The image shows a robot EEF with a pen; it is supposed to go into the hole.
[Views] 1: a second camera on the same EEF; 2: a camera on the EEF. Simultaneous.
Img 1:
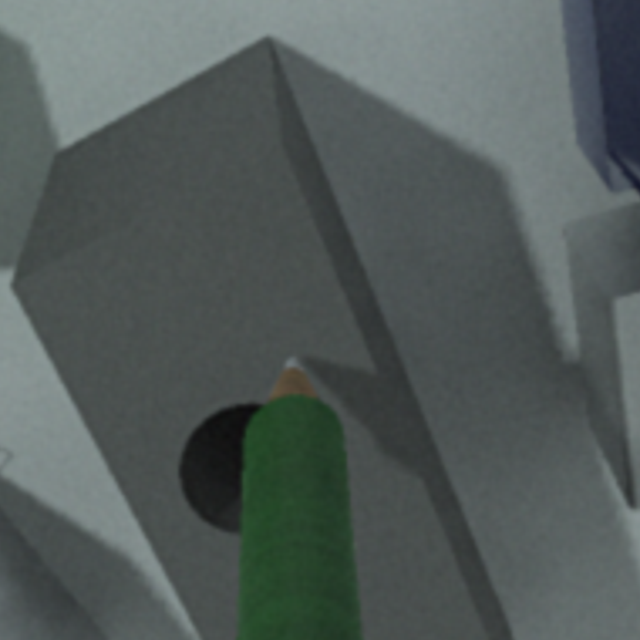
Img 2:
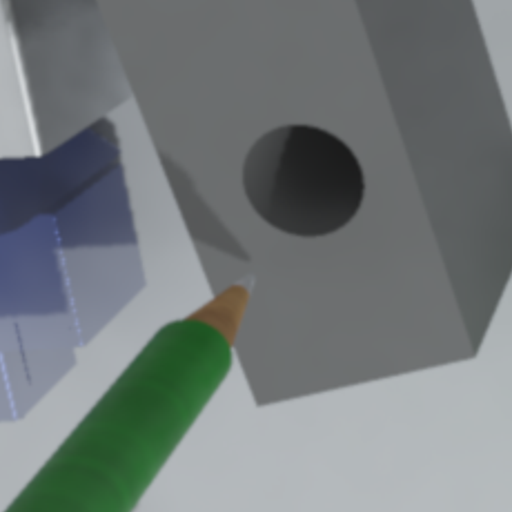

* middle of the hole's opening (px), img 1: (248, 470)
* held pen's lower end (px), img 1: (292, 362)
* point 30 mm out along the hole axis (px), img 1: (252, 610)
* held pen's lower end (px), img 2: (251, 276)
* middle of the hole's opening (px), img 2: (303, 181)
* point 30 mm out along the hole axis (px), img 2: (210, 281)
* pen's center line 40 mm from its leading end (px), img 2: (115, 452)
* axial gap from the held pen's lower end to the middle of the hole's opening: 3 mm
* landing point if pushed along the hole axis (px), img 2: (259, 267)
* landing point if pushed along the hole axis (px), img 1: (291, 351)
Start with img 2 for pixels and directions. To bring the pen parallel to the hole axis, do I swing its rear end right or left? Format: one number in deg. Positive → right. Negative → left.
-1
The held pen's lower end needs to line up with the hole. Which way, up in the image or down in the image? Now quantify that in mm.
up, 11 mm
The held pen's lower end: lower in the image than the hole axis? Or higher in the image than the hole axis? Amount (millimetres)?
lower, 11 mm
